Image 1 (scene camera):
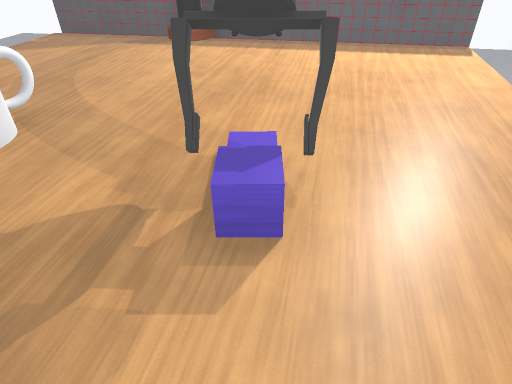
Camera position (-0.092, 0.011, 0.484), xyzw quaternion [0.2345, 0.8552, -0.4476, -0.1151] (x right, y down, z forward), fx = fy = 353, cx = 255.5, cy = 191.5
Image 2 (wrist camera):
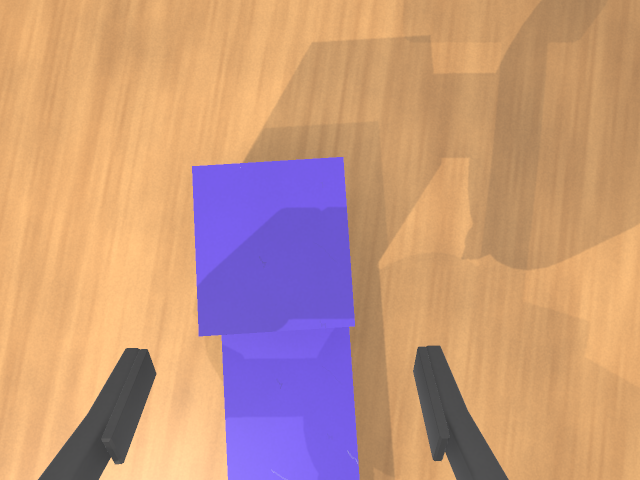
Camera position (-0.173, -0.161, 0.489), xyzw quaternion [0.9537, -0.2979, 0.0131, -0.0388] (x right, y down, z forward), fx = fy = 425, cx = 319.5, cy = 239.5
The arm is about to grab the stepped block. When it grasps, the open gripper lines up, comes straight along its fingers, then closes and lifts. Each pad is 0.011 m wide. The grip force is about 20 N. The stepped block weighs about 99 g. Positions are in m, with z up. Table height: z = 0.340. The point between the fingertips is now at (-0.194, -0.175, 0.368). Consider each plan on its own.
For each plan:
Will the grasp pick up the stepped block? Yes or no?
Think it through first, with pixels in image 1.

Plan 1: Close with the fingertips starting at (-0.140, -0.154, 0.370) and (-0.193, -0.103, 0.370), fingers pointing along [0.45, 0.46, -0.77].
Open fingertips: (186, 189) and (315, 206)
Their height above the table: 0.030 m
Way in: clear.
The fingers overlap it by 0.016 m from their tips.
Width at the pads: 0.042 m
Once gripped, the pads press on it about 10° from head-on.
Weight: about 99 g
Center of mass: (250, 177)
The pads can hold that.
Answer: Yes

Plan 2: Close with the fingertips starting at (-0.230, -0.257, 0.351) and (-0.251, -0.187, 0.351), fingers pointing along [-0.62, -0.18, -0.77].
Open fingertips: (241, 123) and (305, 148)
Their height above the table: 0.011 m
Way in: clear.
The fingers overlap it by 0.009 m from their tips.
They meet a corner or a slope.
That's too steep for friction to hold.
Answer: No

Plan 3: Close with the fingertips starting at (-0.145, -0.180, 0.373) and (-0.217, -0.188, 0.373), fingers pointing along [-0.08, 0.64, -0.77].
Open fingertips: (177, 163) and (268, 131)
Their height above the table: 0.033 m
Way in: clear.
Between the pads: nothing. They close 0.003 m short of it.
Answer: No
